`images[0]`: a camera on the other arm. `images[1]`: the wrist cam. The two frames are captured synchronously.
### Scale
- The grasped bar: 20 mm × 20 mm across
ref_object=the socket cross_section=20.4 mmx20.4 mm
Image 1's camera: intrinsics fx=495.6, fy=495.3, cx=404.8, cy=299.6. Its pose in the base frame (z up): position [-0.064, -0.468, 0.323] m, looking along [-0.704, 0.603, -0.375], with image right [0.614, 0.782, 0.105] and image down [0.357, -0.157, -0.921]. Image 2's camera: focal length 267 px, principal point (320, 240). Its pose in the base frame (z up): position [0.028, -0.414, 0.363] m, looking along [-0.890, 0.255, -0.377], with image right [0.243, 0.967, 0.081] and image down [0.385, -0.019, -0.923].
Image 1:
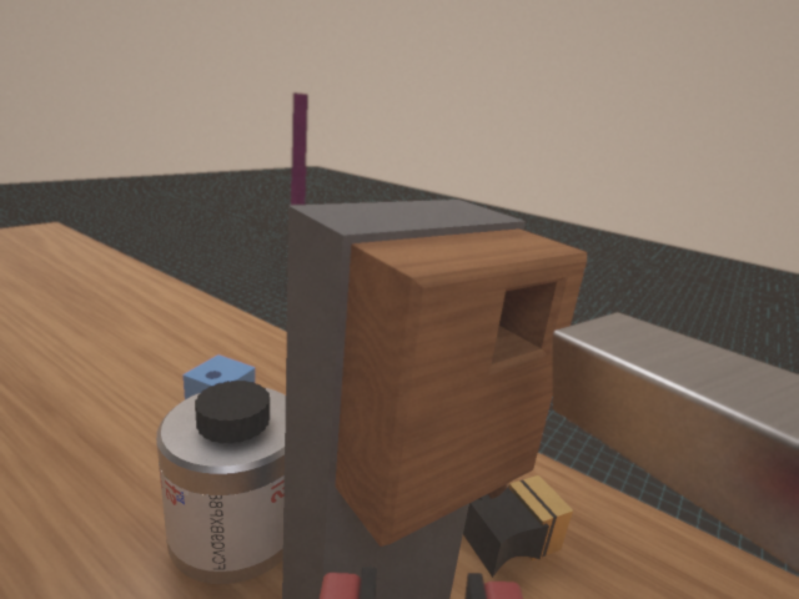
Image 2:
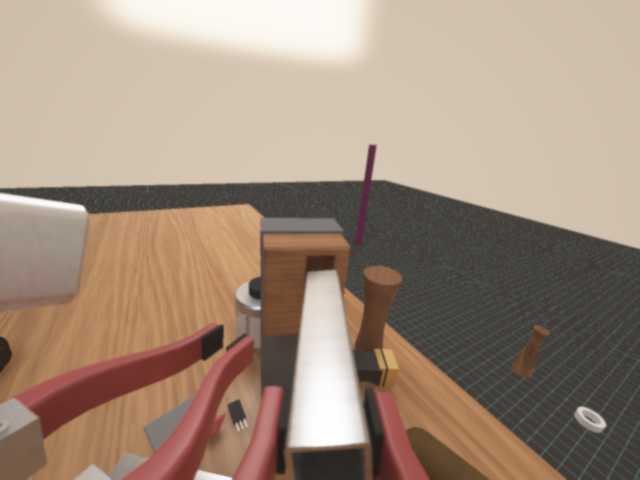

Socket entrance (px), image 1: (529, 324)
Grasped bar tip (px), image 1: (587, 361)
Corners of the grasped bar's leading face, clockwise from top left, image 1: (552, 331), (621, 311), (618, 388), (552, 412)
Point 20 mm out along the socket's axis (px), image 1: (595, 359)
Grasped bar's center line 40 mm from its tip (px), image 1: (771, 452)
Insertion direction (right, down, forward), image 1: [-0.58, -0.36, 0.73]
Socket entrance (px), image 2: (320, 270)
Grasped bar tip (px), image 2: (322, 285)
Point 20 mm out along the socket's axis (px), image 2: (326, 285)
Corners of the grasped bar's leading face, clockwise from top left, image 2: (306, 272), (337, 269), (339, 298), (308, 300)
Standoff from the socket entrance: 19.6 mm
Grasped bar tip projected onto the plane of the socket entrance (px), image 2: (317, 270)
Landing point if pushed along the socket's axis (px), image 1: (522, 327)

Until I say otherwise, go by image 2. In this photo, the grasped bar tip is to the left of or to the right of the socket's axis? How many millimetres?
Left, 2.4 mm

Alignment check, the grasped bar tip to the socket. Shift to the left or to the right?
Right

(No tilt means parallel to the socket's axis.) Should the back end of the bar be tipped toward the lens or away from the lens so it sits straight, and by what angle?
Away from the lens, 12.6°

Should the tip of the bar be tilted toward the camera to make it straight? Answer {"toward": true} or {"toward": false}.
{"toward": true}

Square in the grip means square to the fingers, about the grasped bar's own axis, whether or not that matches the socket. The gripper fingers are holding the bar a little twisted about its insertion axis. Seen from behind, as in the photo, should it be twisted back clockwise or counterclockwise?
Clockwise

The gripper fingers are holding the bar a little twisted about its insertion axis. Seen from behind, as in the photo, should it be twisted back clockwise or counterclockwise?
Clockwise

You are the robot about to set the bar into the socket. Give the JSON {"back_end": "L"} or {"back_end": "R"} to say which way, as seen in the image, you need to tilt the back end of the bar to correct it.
{"back_end": "R"}

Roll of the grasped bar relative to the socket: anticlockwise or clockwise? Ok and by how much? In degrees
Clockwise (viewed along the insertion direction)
Anticlockwise, 7.8 deg

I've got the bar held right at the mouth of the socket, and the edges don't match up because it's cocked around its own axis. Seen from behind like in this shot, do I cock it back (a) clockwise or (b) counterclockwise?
a
